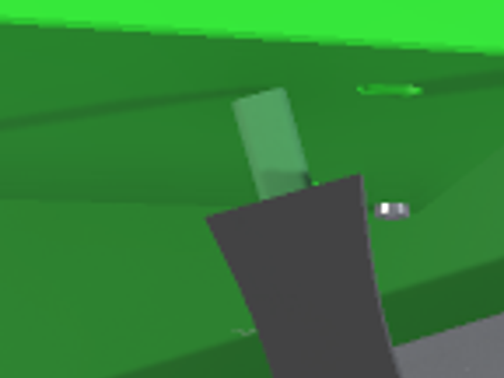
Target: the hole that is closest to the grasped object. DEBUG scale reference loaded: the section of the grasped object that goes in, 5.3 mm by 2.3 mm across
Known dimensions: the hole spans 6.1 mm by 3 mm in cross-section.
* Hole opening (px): (390, 90)
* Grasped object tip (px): (258, 95)
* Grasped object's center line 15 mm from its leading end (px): (303, 253)
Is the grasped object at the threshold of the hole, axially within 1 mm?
Yes
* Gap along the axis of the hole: 1 mm
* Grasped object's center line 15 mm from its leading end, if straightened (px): (261, 257)
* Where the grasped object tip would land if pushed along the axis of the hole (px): (258, 85)
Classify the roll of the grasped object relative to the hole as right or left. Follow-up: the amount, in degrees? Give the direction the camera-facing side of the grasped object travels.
Hard to tell from this view: probably between 28.0 degrees left and 1.0 degrees right. I'd look again from closer, or from another side.
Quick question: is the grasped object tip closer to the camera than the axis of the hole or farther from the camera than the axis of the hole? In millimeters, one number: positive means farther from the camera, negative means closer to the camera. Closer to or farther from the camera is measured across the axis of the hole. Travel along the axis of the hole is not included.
-1
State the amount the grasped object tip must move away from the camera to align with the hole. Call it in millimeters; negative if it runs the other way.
1
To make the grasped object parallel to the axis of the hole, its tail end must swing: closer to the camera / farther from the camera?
Closer
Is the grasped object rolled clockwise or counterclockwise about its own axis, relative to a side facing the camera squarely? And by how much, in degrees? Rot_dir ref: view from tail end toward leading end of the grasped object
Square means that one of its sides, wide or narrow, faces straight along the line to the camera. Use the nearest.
Unclear from this view: somewhere between 13.0 degrees clockwise and 16.0 degrees counterclockwise. I'd look again from closer, or from another side.
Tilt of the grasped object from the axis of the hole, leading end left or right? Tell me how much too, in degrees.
15.5 degrees left
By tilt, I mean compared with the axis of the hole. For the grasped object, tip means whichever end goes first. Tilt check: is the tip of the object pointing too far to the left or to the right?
left
